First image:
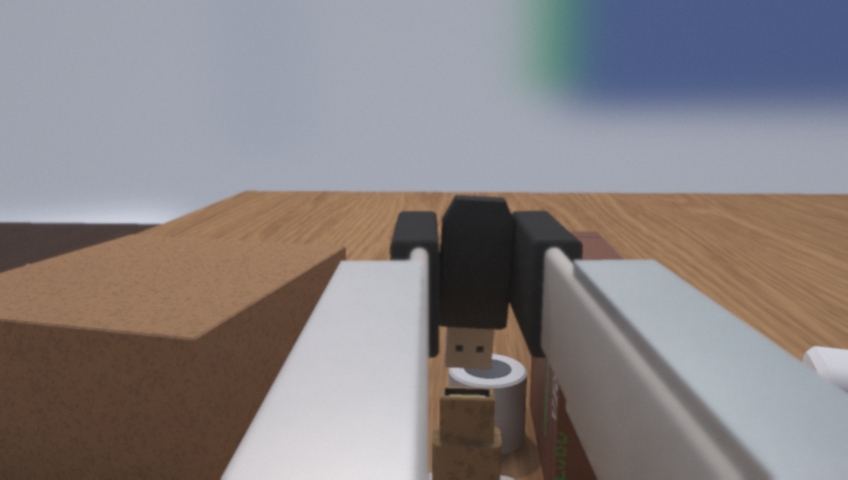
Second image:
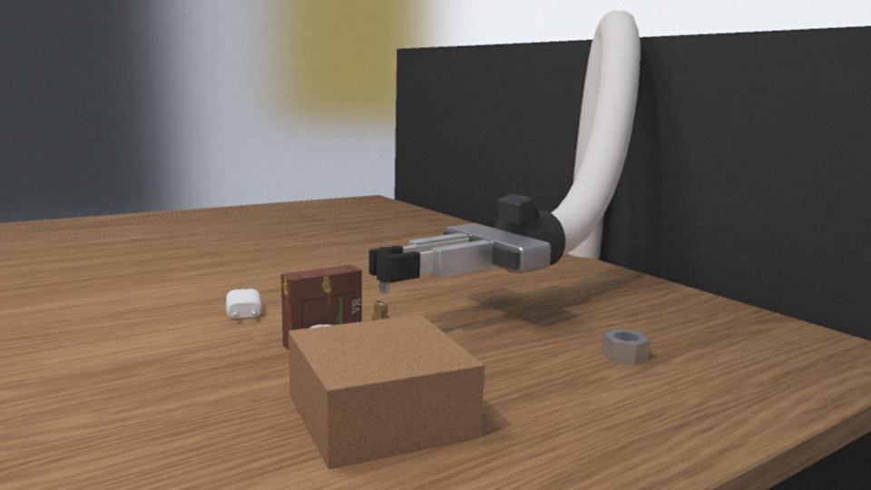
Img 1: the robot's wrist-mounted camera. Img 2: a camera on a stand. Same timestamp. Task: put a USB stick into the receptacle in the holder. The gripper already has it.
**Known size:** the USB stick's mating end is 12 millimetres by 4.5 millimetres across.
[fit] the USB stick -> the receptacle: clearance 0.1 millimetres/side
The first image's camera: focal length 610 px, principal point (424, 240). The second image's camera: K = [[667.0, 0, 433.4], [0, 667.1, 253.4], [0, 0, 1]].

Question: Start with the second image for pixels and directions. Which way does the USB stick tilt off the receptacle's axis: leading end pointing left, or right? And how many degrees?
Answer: 0 degrees

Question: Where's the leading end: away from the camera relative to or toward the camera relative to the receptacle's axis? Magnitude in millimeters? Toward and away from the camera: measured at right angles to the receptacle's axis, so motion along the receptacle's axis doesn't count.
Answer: Away, 2 mm

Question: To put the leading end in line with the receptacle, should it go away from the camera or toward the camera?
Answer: Toward

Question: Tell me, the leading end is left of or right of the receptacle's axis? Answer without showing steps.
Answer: Right

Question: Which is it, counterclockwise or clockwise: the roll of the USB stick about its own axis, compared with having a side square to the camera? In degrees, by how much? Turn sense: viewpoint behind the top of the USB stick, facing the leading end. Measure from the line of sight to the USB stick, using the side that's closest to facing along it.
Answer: Can't tell exactly from this view: probably between 4 degrees counterclockwise and 42 degrees counterclockwise. A closer look or another angle would help.

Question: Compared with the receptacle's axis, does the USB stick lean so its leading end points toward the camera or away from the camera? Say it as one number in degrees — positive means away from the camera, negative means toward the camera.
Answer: -4

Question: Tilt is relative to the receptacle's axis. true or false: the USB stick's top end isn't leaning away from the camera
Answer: false

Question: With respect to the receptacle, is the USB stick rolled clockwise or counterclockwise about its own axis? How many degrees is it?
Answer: Counterclockwise, 4 degrees
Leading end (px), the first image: (467, 365)
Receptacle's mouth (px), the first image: (467, 392)
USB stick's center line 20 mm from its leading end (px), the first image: (473, 292)
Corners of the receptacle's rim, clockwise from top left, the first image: (444, 387), (489, 388), (490, 397), (444, 395)
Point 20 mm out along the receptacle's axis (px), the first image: (468, 322)
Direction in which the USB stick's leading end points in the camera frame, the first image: [-0.05, 0.96, 0.26]
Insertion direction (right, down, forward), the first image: [0.00, 0.98, 0.22]
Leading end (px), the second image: (384, 292)
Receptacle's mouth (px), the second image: (380, 302)
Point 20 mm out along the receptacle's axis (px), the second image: (381, 283)
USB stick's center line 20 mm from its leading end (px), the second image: (384, 272)
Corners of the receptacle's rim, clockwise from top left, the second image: (375, 301), (379, 300), (386, 304), (381, 305)
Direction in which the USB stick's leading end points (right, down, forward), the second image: [-0.03, 0.98, 0.18]
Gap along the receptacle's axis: 10 mm
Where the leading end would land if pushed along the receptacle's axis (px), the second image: (384, 302)
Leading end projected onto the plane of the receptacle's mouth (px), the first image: (467, 399)
